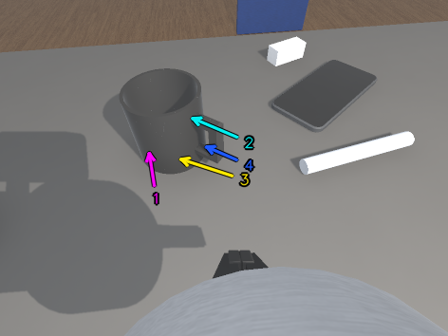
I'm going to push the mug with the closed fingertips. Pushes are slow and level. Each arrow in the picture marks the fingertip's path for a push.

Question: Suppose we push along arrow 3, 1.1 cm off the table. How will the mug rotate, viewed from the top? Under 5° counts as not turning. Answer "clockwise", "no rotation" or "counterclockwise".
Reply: clockwise
